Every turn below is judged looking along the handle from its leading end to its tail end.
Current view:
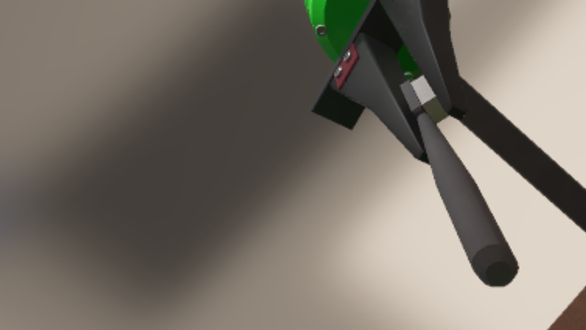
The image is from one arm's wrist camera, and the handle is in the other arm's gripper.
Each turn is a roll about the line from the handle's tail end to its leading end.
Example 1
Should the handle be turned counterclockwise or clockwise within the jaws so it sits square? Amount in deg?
counterclockwise, 26°

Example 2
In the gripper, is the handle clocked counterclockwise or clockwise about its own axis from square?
clockwise
